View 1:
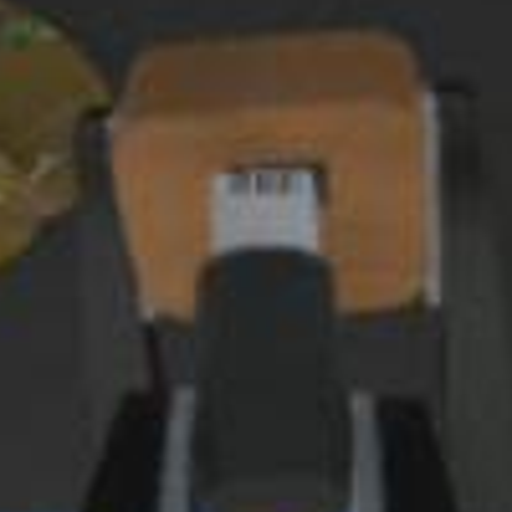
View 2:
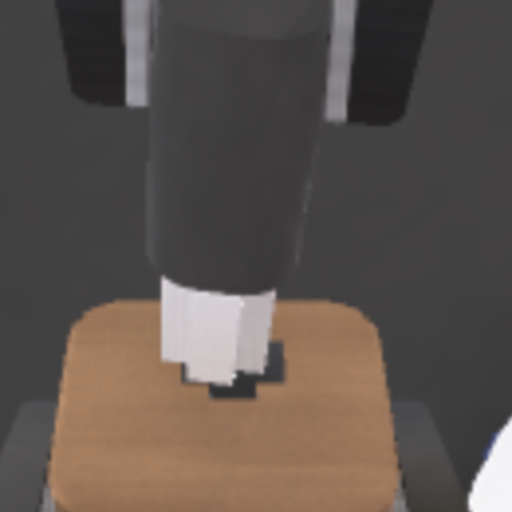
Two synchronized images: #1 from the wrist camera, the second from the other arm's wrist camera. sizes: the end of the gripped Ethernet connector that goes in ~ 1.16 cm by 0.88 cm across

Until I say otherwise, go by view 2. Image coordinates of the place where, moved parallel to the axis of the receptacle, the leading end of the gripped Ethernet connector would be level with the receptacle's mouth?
(216, 357)
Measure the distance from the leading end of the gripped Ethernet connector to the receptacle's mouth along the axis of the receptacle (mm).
2 mm
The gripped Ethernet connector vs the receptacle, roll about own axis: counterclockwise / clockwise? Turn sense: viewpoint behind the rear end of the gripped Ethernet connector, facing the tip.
clockwise
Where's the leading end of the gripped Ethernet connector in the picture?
(215, 345)
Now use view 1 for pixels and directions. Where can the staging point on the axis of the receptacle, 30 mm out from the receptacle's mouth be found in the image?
(272, 368)
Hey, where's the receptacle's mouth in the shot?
(278, 187)
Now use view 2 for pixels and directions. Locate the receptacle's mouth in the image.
(232, 362)
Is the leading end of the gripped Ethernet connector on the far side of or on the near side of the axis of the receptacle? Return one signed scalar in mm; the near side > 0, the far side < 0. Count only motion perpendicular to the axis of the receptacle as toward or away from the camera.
-1
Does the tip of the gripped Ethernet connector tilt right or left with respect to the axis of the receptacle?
left
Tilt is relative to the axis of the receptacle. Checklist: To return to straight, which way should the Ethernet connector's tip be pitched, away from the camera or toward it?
The tip should be pitched 4° toward the camera.
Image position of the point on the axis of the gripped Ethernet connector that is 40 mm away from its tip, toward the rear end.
(241, 45)
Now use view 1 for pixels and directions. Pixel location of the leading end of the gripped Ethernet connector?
(261, 192)
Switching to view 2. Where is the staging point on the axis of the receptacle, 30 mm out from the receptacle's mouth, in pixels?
(235, 144)
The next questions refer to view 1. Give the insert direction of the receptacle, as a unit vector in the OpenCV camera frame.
[0.00, -0.66, 0.75]
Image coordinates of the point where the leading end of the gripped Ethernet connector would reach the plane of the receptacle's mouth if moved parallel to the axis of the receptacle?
(261, 182)
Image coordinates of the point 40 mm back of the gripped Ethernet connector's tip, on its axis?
(274, 471)
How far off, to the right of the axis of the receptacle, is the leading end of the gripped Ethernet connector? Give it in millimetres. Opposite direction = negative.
-2
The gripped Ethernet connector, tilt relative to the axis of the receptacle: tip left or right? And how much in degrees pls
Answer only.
left, 4°
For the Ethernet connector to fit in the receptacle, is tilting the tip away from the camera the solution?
Yes
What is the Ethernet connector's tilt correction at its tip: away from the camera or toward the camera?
The tip needs 4° away from the camera.
